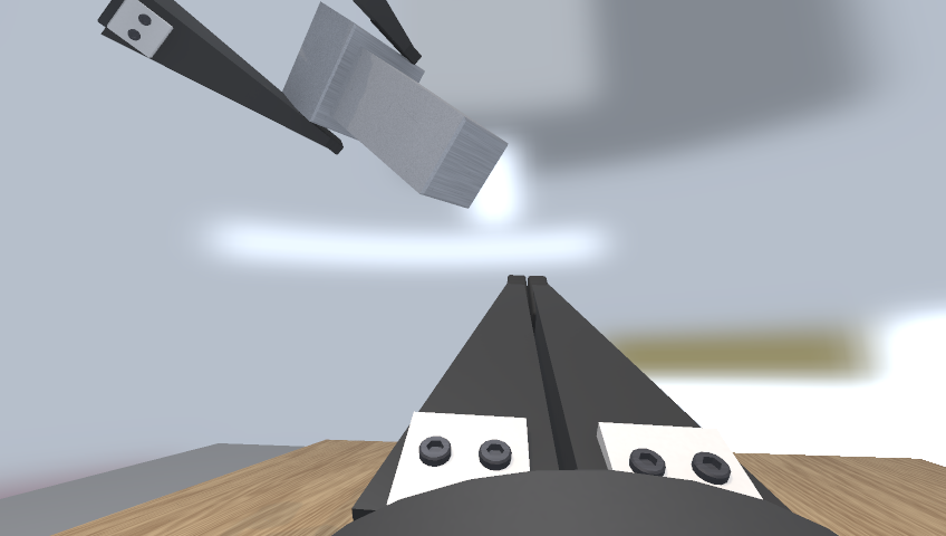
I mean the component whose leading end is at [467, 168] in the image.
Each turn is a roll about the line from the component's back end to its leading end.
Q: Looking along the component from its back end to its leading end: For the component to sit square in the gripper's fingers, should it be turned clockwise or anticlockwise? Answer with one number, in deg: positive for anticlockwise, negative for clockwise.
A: +12.7

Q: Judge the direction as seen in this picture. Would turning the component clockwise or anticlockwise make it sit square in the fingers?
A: clockwise
